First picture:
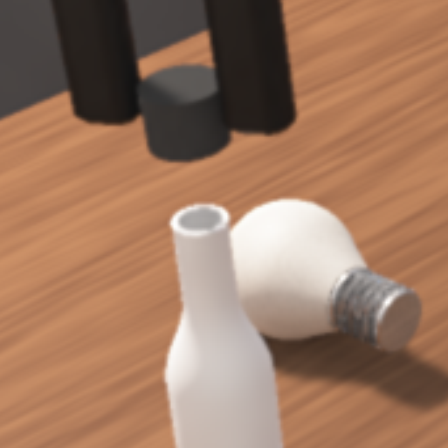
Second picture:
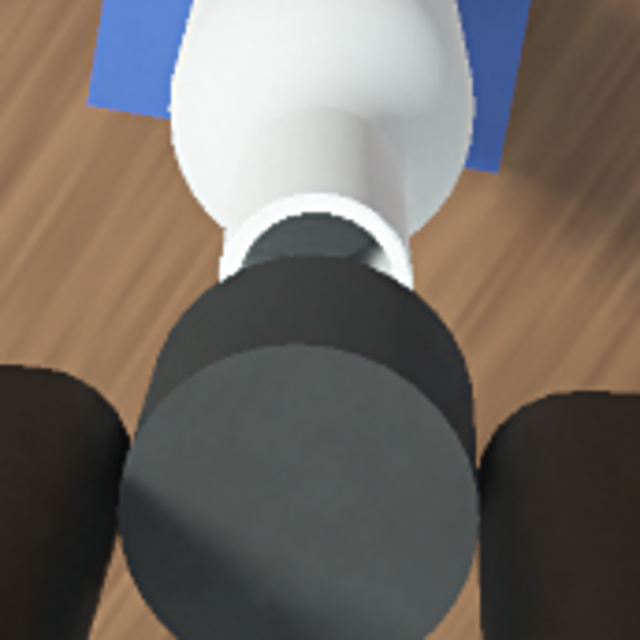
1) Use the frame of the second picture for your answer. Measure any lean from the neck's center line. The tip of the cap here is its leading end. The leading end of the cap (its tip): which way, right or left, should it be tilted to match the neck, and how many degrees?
Left, 2°
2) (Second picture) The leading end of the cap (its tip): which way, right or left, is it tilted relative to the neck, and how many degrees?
Right, 2°
